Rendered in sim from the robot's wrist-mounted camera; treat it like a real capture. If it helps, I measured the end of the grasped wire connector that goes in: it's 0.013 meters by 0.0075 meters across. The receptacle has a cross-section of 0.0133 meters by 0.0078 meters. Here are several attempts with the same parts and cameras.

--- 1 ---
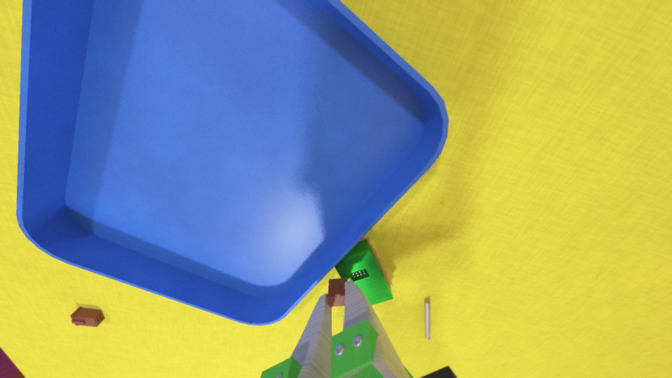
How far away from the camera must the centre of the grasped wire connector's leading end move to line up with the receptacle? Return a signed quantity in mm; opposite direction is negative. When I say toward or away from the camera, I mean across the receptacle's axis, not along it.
-3.3

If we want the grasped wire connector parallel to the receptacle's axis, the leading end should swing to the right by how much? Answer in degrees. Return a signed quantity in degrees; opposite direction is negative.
+1

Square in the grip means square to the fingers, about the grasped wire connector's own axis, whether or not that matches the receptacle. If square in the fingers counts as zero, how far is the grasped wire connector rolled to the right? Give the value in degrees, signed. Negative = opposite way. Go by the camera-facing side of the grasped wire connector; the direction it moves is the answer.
+28

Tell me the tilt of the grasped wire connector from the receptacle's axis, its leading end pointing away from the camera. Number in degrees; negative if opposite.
+5

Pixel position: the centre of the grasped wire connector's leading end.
[338, 282]

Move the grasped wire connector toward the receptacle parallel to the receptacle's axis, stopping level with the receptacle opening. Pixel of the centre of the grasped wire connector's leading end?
[338, 279]

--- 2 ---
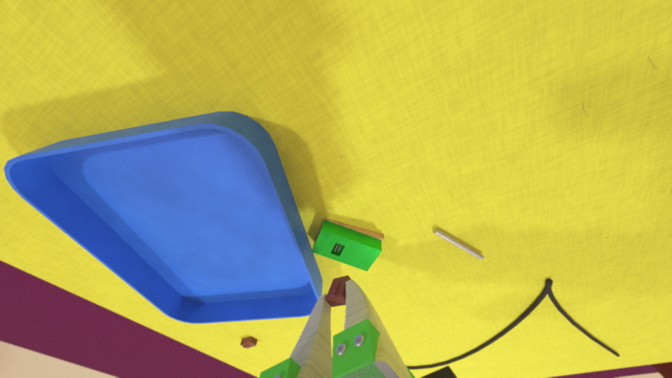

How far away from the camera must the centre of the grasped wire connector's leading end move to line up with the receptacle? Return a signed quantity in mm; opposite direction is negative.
-2.4

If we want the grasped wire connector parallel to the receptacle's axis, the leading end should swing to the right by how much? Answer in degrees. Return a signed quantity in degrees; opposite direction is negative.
-11

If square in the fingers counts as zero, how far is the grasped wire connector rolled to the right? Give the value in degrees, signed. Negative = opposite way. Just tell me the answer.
+2

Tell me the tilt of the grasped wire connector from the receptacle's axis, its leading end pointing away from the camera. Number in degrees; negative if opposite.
+4

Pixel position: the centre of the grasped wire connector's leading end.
[343, 280]

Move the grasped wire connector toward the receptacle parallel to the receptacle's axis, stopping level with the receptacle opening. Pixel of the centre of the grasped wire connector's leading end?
[346, 253]

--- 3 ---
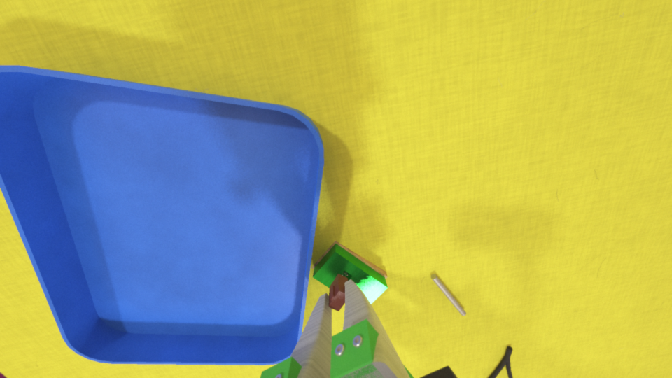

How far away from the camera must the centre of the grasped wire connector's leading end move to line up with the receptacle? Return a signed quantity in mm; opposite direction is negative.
+2.5

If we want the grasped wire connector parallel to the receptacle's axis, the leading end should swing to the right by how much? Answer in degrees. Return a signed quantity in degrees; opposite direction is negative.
+2

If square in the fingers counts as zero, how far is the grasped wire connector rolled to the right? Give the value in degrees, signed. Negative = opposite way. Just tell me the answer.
-26

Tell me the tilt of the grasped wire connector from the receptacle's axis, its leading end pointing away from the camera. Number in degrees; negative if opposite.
-1

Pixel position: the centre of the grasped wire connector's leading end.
[338, 282]

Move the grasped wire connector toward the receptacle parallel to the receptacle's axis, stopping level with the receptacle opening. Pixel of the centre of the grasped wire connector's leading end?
[338, 276]

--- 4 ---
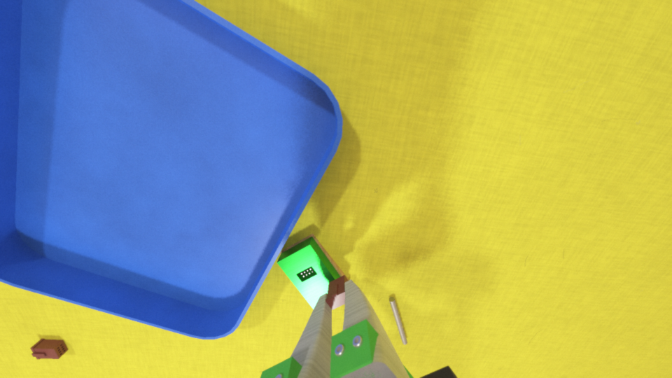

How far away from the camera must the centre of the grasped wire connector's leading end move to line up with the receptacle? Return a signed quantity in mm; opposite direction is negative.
-3.5

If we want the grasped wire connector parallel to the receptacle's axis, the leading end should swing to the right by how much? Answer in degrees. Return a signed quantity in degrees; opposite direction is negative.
-1

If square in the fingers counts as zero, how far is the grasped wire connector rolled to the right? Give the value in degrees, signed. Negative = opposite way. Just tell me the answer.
+2

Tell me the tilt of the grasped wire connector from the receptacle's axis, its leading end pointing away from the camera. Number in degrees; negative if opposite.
0

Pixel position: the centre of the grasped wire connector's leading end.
[339, 282]

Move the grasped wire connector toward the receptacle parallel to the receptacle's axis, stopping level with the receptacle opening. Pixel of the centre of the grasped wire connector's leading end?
[339, 282]

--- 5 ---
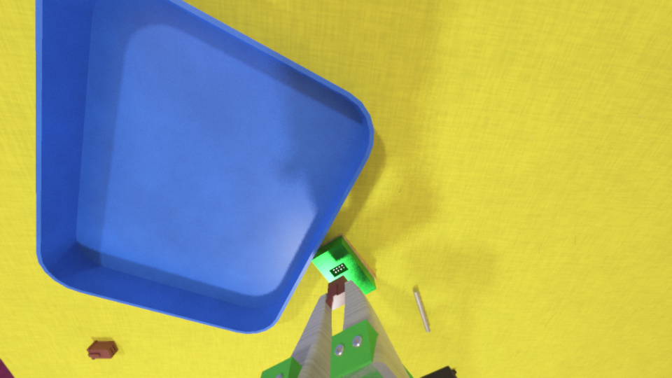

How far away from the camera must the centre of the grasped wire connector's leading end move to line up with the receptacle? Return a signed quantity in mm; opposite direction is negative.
0.0

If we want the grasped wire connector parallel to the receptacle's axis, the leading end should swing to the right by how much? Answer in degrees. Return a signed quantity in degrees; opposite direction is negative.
0

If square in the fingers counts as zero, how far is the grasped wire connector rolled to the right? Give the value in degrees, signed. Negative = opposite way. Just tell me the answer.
0

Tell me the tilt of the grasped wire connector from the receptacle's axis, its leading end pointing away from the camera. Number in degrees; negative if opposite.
0

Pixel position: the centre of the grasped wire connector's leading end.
[338, 282]

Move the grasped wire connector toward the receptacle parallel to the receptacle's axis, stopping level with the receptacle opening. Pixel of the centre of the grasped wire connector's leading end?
[338, 270]

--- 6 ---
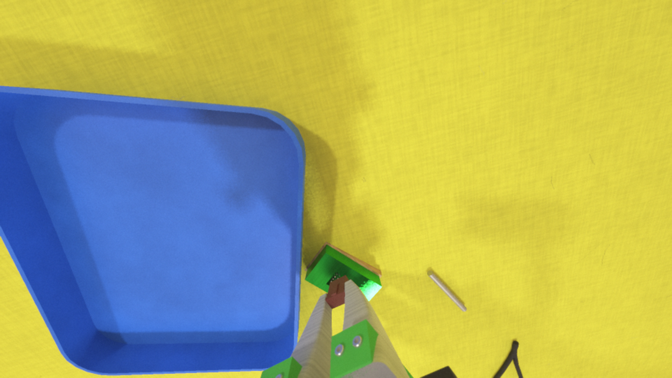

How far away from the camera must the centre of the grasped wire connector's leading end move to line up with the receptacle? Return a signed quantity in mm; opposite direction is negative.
+1.6

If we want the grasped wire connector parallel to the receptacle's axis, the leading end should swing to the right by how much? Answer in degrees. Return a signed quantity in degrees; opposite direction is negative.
-6

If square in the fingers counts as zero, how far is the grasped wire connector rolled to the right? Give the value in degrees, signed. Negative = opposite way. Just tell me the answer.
+2

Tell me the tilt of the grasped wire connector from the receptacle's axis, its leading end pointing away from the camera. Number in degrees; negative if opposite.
+1

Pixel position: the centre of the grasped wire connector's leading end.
[340, 282]

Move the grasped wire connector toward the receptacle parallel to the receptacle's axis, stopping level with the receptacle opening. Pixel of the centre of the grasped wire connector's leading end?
[340, 278]

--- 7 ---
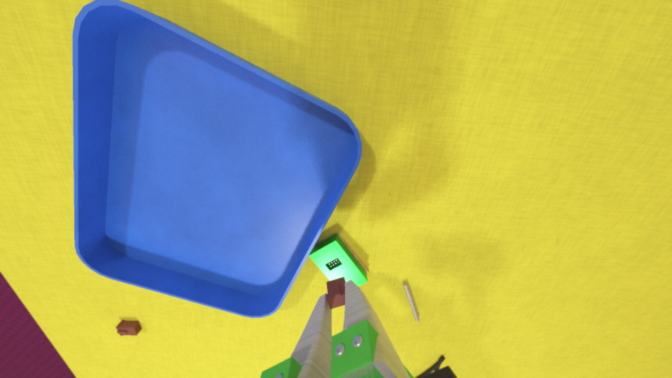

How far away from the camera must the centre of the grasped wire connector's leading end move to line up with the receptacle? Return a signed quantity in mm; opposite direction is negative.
+8.5

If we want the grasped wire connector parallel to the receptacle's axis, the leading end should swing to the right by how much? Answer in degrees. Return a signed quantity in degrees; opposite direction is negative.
+9

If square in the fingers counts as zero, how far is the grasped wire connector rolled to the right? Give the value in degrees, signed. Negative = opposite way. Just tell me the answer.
+20

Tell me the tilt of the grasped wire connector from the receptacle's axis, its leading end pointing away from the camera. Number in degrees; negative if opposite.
+4

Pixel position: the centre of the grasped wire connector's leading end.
[336, 283]

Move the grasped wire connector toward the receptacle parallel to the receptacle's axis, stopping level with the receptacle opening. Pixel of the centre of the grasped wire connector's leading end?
[338, 256]
